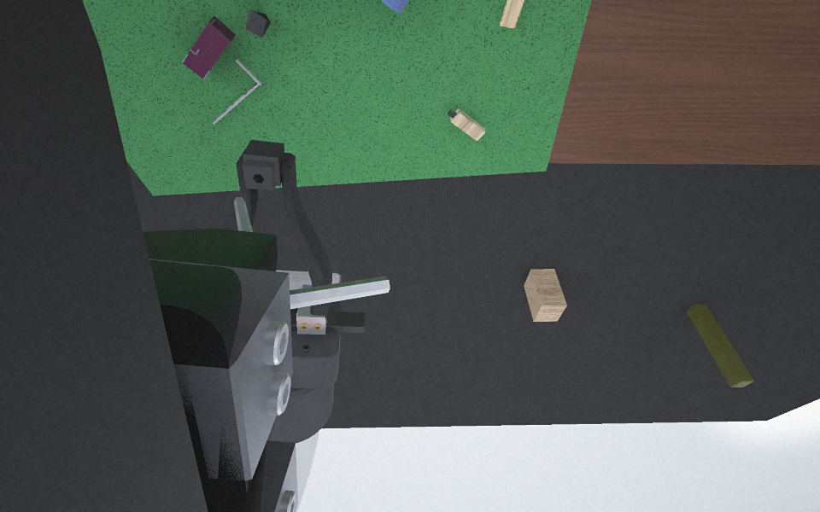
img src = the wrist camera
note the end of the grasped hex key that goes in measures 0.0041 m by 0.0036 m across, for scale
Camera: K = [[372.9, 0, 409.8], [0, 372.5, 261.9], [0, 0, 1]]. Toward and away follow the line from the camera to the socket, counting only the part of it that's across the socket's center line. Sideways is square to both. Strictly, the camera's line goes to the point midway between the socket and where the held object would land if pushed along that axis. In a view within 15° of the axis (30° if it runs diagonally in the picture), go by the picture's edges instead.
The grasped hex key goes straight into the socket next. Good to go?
Not yet. Swing the grasped hex key's tail end 9° to the left and 24° away from the viewer, pivoting on its tip. Move the grasped hex key 0.28 cm to the right and 0.25 cm toward the viewer. Then slide it straight in.

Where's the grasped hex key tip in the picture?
(239, 201)

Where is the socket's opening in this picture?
(258, 178)

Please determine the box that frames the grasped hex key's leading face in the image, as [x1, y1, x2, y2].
[233, 196, 244, 205]

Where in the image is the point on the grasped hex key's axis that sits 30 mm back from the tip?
(244, 225)

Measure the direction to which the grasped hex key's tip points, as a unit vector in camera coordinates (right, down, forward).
[-0.43, -0.40, 0.81]

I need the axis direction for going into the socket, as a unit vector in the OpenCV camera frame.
[-0.08, -0.66, 0.75]

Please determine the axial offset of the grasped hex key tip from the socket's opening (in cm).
1.72 cm

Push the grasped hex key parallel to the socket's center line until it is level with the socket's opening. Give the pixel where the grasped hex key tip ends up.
(249, 180)

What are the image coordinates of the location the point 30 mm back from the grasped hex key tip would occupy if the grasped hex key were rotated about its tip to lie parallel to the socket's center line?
(216, 249)

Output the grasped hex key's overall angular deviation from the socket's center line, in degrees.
25°
